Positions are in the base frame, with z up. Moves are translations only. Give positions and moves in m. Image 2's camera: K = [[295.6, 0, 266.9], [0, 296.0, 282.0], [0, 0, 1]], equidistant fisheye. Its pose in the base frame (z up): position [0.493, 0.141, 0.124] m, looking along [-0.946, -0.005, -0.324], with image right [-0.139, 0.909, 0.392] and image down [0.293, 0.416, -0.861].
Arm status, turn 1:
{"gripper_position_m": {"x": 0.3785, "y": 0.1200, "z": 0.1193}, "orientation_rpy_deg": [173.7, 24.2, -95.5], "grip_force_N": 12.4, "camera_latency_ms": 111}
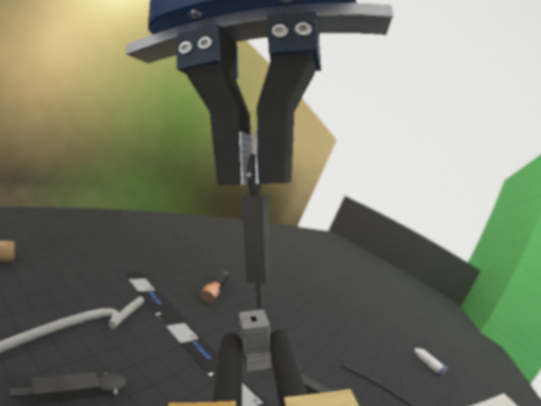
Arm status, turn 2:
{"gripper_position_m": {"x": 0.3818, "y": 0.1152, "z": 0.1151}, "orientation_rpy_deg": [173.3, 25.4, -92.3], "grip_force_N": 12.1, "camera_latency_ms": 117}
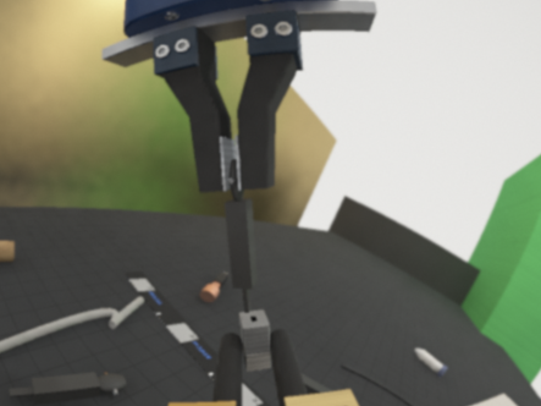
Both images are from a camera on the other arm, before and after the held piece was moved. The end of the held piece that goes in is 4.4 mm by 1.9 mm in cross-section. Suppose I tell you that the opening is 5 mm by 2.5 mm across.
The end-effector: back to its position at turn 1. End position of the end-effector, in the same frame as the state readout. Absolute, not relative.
{"x": 0.3785, "y": 0.1200, "z": 0.1193}
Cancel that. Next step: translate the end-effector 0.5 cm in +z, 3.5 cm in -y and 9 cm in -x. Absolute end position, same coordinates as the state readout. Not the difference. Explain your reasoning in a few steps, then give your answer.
Now at {"x": 0.3818, "y": 0.1152, "z": 0.1151}
Move by {"x": -0.0900, "y": -0.0350, "z": 0.0050}
x: 0.3818 - 0.0900 = 0.2918
y: 0.1152 - 0.0350 = 0.0802
z: 0.1151 + 0.0050 = 0.1201
Final answer: {"x": 0.2918, "y": 0.0802, "z": 0.1201}
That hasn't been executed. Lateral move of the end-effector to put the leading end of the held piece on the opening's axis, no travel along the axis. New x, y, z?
{"x": 0.3831, "y": 0.1178, "z": 0.1161}
